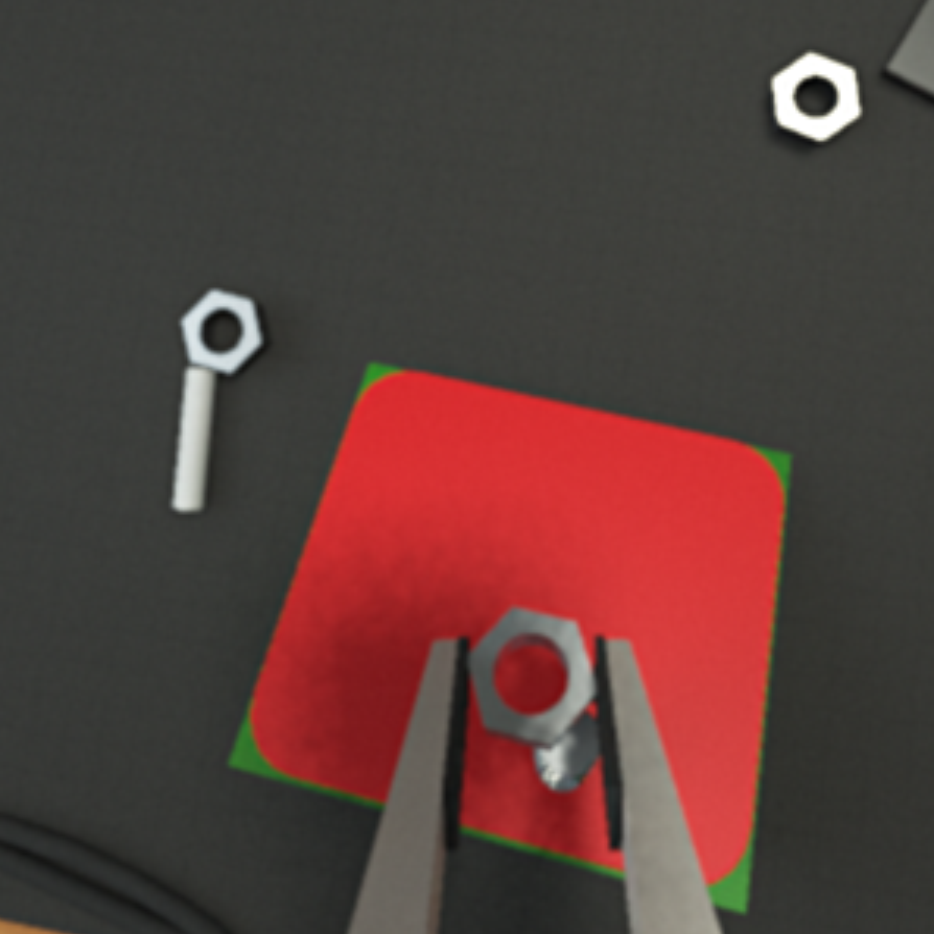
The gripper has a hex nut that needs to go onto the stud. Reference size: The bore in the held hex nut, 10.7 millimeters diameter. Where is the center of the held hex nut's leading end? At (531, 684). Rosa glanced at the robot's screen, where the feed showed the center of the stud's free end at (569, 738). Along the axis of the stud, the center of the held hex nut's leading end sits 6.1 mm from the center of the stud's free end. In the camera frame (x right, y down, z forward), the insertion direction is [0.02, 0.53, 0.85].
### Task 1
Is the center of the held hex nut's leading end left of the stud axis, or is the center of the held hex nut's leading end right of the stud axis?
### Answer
Left
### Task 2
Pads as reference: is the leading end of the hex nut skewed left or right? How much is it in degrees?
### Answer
0.1° right
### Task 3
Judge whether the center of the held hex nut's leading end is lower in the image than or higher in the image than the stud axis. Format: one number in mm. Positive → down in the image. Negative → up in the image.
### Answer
-6.6
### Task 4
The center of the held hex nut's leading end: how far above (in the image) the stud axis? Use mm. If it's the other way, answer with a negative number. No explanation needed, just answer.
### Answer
6.6
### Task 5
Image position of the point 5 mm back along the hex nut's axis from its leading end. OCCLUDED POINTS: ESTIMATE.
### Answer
(531, 677)
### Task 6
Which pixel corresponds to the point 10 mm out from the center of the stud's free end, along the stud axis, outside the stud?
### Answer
(571, 731)
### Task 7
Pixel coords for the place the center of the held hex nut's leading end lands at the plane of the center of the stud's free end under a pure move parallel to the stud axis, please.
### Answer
(531, 690)
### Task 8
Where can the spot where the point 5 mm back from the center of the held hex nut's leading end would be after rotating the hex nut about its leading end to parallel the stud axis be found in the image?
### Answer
(531, 678)
